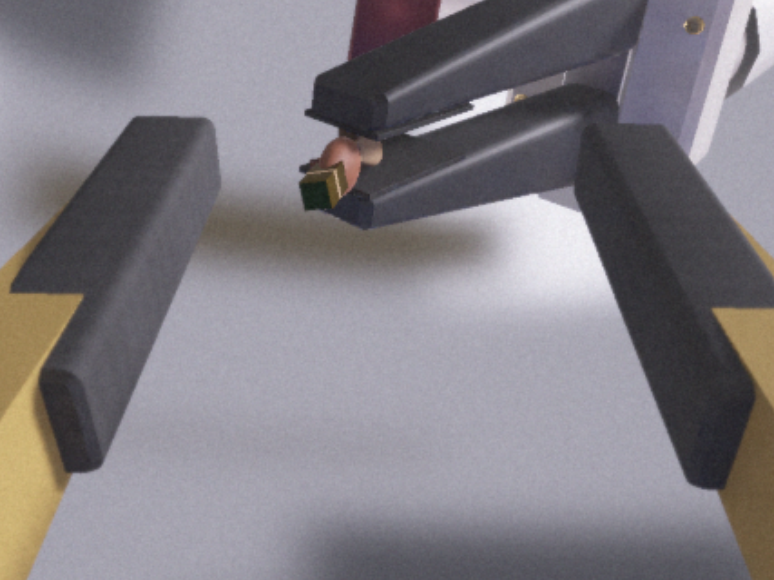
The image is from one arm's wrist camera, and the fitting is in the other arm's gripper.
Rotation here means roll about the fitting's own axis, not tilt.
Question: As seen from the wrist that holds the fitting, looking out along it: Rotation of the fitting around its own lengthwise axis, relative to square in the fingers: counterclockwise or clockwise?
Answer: Clockwise
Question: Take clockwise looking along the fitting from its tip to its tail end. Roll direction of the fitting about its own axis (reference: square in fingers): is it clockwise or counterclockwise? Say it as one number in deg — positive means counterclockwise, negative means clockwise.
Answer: 18.8
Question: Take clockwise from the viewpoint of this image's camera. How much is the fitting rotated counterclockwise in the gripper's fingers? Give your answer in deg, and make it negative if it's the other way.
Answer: 18.8
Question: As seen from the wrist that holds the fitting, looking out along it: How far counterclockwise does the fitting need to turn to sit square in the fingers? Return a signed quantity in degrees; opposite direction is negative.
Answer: 18.8
